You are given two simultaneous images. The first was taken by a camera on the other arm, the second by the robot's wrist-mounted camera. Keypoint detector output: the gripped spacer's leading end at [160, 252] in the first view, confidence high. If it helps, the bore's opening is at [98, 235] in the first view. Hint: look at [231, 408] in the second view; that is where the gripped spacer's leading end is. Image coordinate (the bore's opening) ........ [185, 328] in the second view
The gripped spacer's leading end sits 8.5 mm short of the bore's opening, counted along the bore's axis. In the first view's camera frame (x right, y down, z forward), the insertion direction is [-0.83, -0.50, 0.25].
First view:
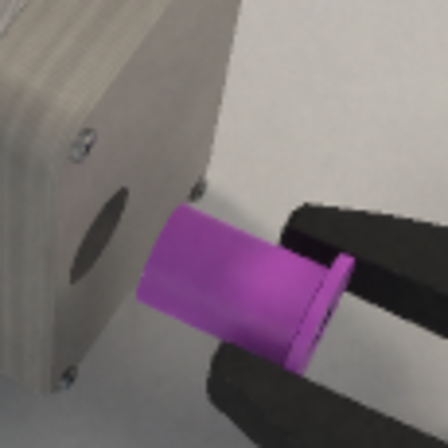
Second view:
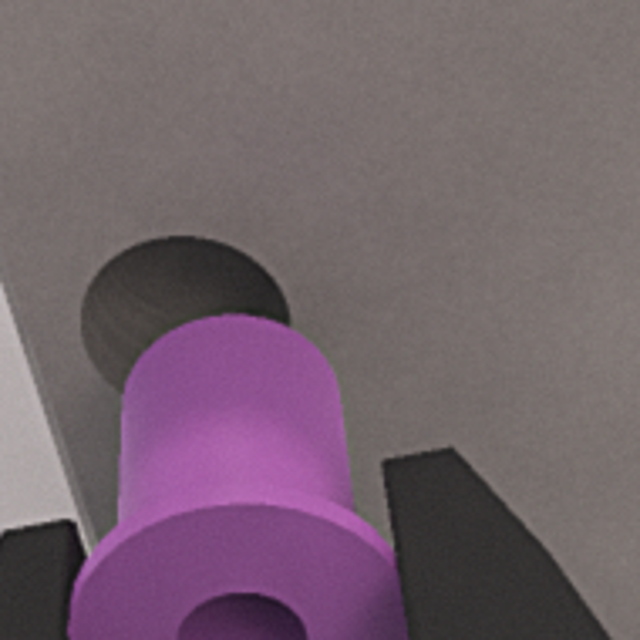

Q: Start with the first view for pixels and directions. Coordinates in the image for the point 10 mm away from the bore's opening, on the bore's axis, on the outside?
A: [157, 268]
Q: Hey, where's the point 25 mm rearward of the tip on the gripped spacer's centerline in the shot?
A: [317, 324]
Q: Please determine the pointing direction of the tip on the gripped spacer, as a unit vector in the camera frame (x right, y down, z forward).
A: [-0.87, -0.43, 0.23]
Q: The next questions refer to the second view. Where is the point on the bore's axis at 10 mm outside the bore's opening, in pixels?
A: [175, 404]
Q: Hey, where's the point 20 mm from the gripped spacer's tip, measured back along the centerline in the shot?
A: [239, 583]
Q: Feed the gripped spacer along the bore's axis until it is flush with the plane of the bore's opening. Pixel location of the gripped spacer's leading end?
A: [236, 343]
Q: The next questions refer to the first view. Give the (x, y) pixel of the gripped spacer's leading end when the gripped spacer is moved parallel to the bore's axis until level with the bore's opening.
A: [110, 224]
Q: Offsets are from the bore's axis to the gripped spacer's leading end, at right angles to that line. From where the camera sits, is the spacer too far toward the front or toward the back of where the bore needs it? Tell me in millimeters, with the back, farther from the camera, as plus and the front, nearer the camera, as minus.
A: +3.4 mm
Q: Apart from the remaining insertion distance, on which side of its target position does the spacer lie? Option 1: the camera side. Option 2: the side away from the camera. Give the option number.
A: 2
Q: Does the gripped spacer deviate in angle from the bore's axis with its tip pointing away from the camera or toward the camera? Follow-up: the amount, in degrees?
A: toward, 1°
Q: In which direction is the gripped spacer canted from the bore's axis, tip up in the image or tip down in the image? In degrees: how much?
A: down, 5°
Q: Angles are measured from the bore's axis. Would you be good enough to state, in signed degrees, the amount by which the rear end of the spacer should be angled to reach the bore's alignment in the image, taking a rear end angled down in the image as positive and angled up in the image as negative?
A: +5°
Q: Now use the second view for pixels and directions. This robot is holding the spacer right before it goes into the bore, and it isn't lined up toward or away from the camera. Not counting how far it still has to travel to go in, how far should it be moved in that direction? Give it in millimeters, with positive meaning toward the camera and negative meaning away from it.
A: +0.9 mm
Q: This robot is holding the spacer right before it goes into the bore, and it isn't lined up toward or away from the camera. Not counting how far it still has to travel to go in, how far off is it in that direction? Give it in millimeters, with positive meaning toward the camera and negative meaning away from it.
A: -0.9 mm
